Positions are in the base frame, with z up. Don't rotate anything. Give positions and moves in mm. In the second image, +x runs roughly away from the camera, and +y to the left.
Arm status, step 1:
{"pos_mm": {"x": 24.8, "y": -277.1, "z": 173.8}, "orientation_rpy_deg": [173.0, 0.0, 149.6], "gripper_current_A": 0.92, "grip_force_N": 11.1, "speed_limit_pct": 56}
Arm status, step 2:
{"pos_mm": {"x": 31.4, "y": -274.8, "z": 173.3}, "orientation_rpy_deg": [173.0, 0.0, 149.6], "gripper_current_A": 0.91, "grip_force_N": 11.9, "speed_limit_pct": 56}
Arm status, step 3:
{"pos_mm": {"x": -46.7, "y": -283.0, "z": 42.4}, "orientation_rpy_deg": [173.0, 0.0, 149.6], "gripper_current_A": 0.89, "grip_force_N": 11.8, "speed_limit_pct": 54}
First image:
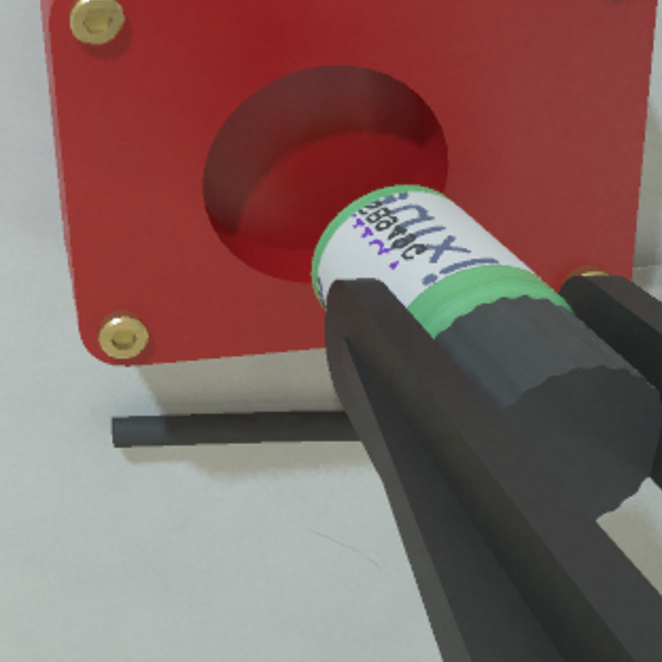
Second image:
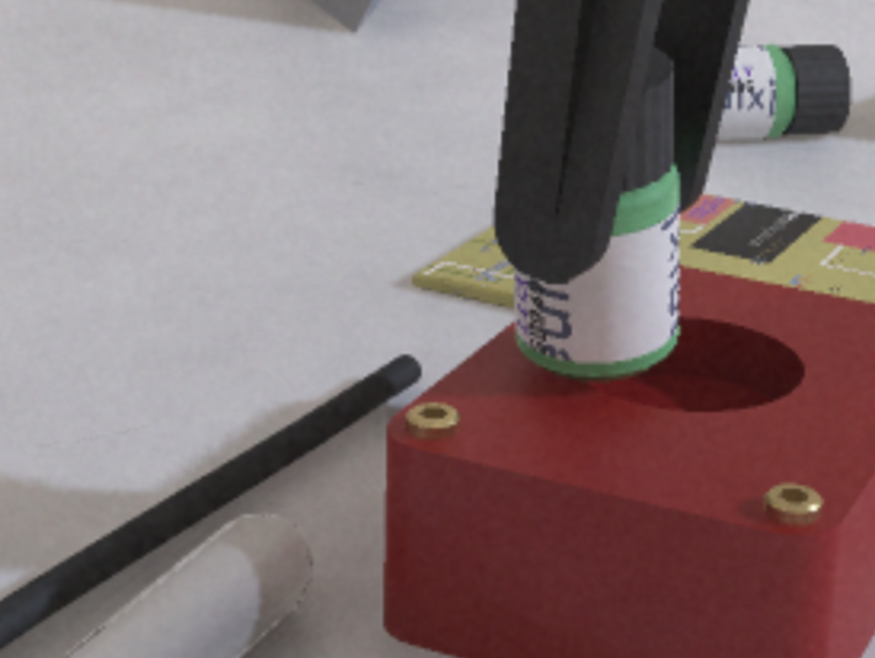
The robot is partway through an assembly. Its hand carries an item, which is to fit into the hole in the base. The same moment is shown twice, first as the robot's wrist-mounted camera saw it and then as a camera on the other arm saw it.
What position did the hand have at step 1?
{"x": 24.8, "y": -277.1, "z": 173.8}
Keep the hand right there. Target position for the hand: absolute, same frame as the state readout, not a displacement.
{"x": -46.7, "y": -283.0, "z": 42.4}
